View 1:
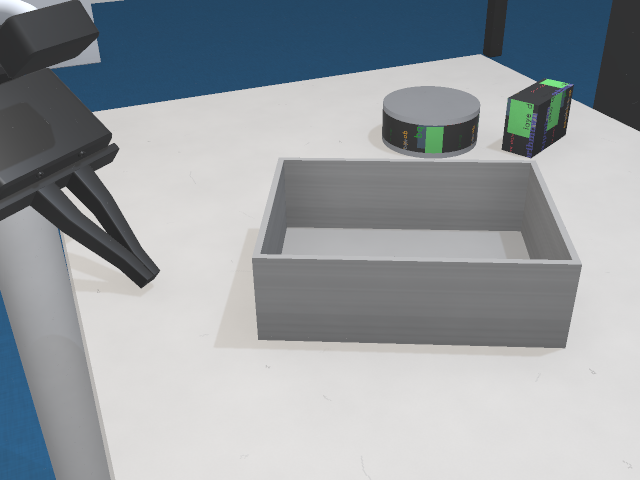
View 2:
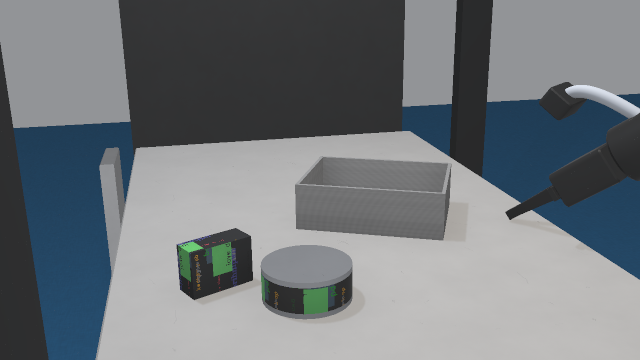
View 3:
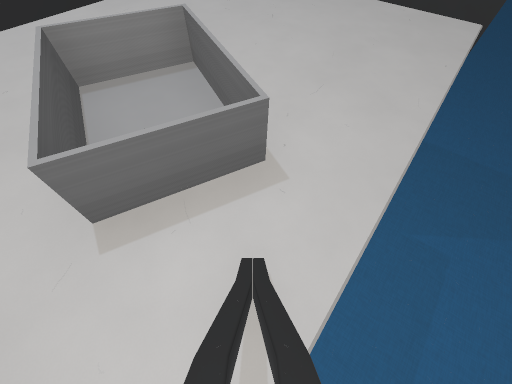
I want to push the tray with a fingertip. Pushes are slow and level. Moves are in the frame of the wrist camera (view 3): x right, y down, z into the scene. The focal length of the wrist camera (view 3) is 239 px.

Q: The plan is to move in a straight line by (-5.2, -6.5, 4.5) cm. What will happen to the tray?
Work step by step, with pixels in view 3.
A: The push goes from (252, 266) to (183, 161).
In view 3, it goes mostly up.
The center of mass is at (151, 100). Projected to the push's height, it's at (156, 112).
The push's line passes through the center of mass.
Pushing up, through the center of mass, slides it with almost no turn.
Answer: It slides along with almost no turn.

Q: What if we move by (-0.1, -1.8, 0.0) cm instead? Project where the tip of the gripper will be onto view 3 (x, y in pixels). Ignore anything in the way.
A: (251, 234)

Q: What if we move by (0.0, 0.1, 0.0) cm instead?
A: (252, 267)
